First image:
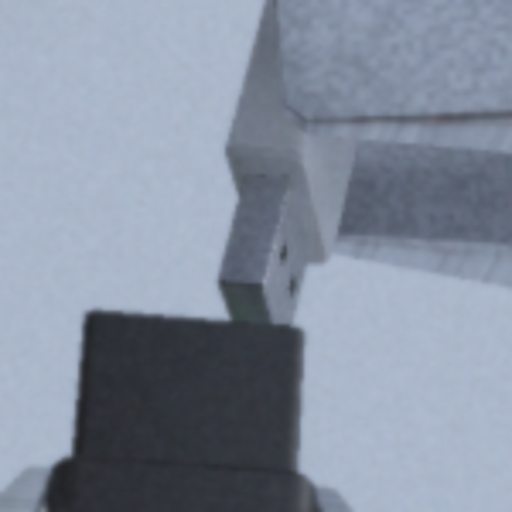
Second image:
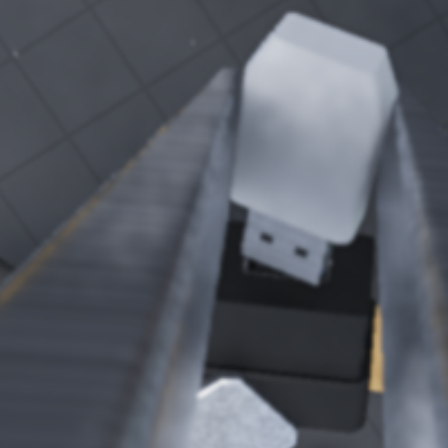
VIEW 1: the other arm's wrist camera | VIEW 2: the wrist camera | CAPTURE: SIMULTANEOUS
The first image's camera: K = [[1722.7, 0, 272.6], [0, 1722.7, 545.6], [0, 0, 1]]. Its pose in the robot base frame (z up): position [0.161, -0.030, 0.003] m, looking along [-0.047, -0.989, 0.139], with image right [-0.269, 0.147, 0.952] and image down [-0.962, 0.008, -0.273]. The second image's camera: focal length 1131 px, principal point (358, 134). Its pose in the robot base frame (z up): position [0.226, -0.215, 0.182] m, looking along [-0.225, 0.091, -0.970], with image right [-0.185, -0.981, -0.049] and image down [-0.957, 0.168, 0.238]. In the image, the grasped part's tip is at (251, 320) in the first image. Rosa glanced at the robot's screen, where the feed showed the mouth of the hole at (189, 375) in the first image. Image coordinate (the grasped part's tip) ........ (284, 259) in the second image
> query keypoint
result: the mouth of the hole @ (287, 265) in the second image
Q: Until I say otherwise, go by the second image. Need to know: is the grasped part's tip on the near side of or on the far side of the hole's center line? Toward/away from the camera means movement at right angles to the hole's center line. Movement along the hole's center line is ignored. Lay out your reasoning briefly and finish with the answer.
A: The second image: leading end at (284, 259), hole at (287, 265)
The first image: leading end at (251, 320), hole at (189, 375)
Let g be the gap along the axis, d the offset away from the second image's camera, and s the offset to the right in the second image
s ≈ -0.4 mm
In the second image it looks 0.9 mm out along the axis: 0.75 g + 0.66 d = 0.9
In the first image it looks 5.3 mm across the axis (right is positive): -1.0 d - 0.08 s = 5.3
Solving: g = 5.8 mm, d = -5.3 mm
Answer: Near side
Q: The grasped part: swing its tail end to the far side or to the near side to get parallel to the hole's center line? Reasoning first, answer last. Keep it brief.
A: Leading end at (284, 259)
30 mm back along its center line: (315, 111)
If it were straight, that would be at (296, 84)
The difference has a component of 22.0 px to the near side
At about 4.23 px/mm, that's 22.0 / 4.23 = 5.2 mm
Its tail end leans asin(5.2 / 30) = 10° that way, so its leading end points to the far side
Answer: Far side
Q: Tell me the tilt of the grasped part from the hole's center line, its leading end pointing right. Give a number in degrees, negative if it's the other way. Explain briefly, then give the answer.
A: Leading end at (284, 259)
30 mm back along its center line: (315, 111)
If it were straight, that would be at (296, 84)
The difference has a component of 20.8 px right
At about 7.81 px/mm, that's 20.8 / 7.81 = 2.7 mm
Its tail end leans asin(2.7 / 30) = 5° that way, so its leading end points left
Answer: -5
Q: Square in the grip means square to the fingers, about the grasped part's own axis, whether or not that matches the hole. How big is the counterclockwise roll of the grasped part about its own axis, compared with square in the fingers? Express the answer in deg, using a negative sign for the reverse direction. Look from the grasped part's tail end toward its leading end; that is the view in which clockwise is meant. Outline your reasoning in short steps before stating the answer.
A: Across its leading end, its midline runs from (247, 243) to (322, 275)
Square in the fingers, that would run from (243, 254) to (325, 264)
So it's rolled about 19° clockwise
Answer: -19
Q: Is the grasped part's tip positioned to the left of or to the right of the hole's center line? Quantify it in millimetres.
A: Left, 0.4 mm
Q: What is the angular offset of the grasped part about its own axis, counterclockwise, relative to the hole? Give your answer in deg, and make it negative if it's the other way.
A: -15
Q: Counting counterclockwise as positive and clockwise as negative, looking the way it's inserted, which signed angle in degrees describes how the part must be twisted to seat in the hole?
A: 15°
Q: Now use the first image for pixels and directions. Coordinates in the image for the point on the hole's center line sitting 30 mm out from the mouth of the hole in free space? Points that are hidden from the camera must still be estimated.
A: (209, 82)
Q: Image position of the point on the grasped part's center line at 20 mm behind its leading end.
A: (295, 143)
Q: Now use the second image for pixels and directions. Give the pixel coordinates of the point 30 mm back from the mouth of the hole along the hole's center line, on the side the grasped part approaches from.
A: (298, 99)
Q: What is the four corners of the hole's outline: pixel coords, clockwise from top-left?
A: (249, 251), (328, 259), (325, 280), (244, 271)
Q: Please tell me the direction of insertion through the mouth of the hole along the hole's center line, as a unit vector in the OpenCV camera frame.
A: [-0.09, 0.82, 0.57]
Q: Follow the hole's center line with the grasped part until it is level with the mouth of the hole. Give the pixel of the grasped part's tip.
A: (282, 289)
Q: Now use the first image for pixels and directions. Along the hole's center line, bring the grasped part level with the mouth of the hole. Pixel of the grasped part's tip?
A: (248, 379)
